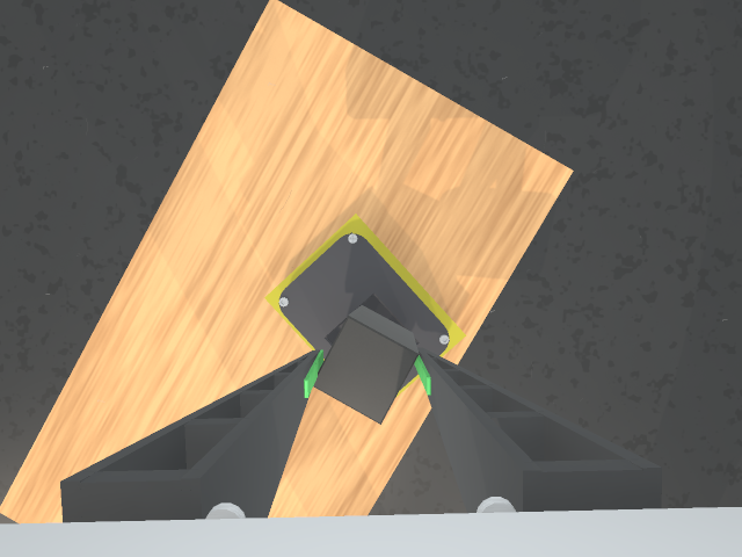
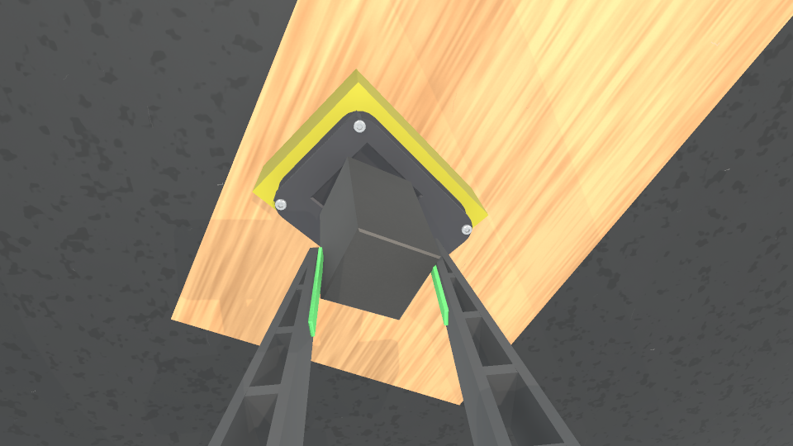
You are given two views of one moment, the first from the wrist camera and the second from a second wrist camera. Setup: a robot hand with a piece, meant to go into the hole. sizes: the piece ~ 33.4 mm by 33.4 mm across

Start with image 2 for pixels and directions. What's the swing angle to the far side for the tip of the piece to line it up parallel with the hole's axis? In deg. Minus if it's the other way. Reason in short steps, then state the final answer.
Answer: If it were straight, the piece would be seen about 26° from end-on
It's seen about 29° from end-on
Its rear end leans 29 - 26 = 3° to the far side, so its tip points to the near side
=> 3
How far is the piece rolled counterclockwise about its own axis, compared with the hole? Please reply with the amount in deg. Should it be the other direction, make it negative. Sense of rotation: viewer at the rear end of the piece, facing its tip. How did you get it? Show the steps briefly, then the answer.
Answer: Across its tip, its midline runs from [334, 186] to [393, 208]
Matched to the hole, that would run from [341, 177] to [387, 215]
So it's rolled about 20° counterclockwise
=> 20
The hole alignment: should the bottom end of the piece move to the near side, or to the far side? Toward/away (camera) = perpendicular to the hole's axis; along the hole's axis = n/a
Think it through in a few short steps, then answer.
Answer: Image 2: tip at [364, 197], hole at [367, 196]
Image 1: tip at [373, 343], hole at [371, 340]
Let g be the gap along the axis, d the offset away from image 2's camera, and s the offset to the right in image 2
s ≈ -1.2 mm
In image 2 it looks 0.1 mm out along the axis: 0.44 g + 0.9 d + 0.01 s = 0.1
In image 1 it looks 1.8 mm out along the axis: 0.21 g - 0.97 d + 0.15 s = 1.8
Solving: g = 3.1 mm, d = -1.4 mm
=> Far side
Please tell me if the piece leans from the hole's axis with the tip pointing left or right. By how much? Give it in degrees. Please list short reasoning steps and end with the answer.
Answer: Tip at [364, 197]
50 mm back along its center line: [376, 258]
If it were straight, that would be at [370, 253]
The difference has a component of 5.4 px right
At about 2.57 px/mm, that's 5.4 / 2.57 = 2.1 mm
Its rear end leans asin(2.1 / 50) = 2° that way, so its tip points left
=> Left, 2 degrees
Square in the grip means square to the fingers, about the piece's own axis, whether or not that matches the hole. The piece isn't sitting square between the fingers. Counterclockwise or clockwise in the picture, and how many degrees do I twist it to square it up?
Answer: Counterclockwise, 29°
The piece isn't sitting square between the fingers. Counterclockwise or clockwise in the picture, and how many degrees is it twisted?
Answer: Clockwise, 29°
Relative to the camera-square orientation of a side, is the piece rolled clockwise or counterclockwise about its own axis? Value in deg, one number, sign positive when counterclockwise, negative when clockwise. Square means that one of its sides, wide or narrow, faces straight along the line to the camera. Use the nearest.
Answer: -35
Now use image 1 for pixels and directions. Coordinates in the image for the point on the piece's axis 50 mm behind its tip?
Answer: [366, 363]
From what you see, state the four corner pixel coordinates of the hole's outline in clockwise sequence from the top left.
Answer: [326, 337], [373, 295], [417, 342], [369, 385]
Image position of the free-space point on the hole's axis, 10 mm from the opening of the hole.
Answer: [371, 344]
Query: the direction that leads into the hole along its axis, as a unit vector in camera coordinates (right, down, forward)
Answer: [0.03, -0.05, 1.00]
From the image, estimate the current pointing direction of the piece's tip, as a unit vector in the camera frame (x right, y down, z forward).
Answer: [0.07, 0.00, 1.00]
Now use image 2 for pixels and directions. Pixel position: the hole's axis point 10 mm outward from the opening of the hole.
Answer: [368, 206]
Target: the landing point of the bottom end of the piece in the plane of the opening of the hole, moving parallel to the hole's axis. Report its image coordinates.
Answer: [364, 194]
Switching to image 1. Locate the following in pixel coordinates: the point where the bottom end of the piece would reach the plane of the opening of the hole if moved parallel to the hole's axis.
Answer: [373, 342]
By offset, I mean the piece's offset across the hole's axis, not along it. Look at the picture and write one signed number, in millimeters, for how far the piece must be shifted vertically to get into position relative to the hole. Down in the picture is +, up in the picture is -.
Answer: -1.3 mm
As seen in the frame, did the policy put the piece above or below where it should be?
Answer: Below
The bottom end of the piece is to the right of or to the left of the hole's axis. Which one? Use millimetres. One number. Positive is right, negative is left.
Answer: 1.3
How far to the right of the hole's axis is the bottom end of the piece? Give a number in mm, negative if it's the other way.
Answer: 1.3
